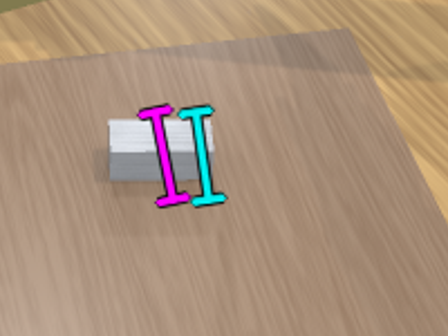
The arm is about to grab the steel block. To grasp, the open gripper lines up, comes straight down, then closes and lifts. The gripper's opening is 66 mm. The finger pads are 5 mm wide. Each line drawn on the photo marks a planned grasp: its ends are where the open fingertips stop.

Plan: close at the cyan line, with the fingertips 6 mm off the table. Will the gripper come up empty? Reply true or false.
false
